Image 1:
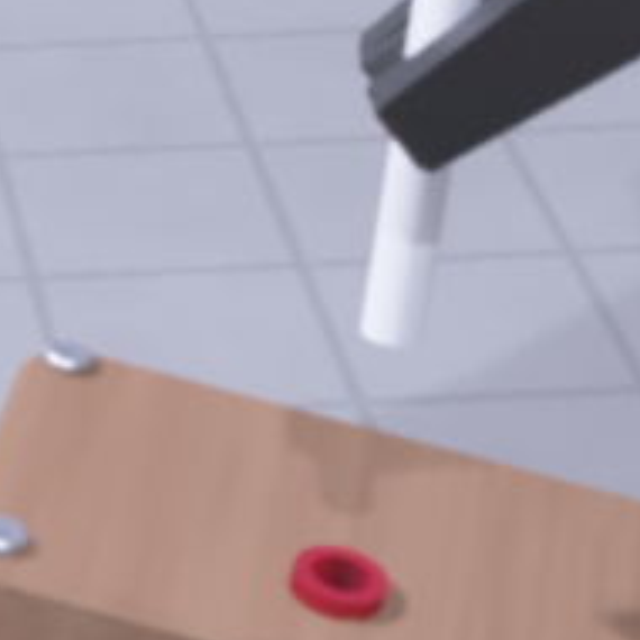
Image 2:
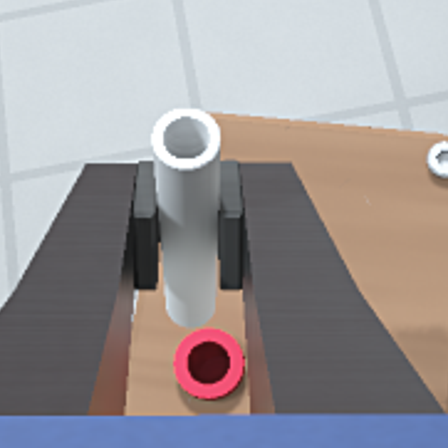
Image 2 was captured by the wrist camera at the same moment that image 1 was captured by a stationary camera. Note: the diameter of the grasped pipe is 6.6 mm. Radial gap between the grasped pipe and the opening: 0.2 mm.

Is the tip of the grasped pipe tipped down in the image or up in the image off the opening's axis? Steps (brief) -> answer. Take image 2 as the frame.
Tip at [190, 304]
30 mm back along its center line: [188, 215]
If it were straight, that would be at [149, 240]
The difference has a component of 24.4 px up in the image
At about 8.74 px/mm, that's 24.4 / 8.74 = 2.8 mm
Its tail end leans asin(2.8 / 30) = 5° that way, so its tip points down in the image
Final answer: down

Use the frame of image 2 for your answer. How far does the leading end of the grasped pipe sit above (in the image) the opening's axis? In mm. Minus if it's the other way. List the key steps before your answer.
Tip at [190, 304], opening at [208, 362]
Gap along the axis ≈ 30.6 mm
Pushed straight in, it lands at [220, 349]
Its miss has a component of 12.9 px up in the image
Scale that way ≈ 6.41 px/mm
Offset = 12.9 / 6.41 = 2.0 mm
Final answer: 2.0

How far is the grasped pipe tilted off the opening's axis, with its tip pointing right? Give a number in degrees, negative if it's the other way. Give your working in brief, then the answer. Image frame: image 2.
Tip at [190, 304]
30 mm back along its center line: [188, 215]
If it were straight, that would be at [149, 240]
The difference has a component of 38.2 px right
At about 9.01 px/mm, that's 38.2 / 9.01 = 4.2 mm
Its tail end leans asin(4.2 / 30) = 8° that way, so its tip points left
Final answer: -8

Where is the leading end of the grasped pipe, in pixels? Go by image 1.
[392, 334]

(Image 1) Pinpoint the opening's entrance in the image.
[341, 573]

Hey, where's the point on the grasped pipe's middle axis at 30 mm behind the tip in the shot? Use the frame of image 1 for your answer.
[435, 70]

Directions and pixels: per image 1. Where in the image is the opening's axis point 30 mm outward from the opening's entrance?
[410, 351]

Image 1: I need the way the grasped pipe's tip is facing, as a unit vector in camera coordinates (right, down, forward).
[-0.05, 0.90, 0.44]

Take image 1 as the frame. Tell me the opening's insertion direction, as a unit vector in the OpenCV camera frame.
[-0.12, 0.81, 0.57]

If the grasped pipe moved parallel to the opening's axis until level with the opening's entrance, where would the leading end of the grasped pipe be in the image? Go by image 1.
[322, 560]

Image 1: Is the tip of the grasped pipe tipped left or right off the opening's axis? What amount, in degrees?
right, 7 degrees

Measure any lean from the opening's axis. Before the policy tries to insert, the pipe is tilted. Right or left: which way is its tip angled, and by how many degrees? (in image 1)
Right, 7 degrees
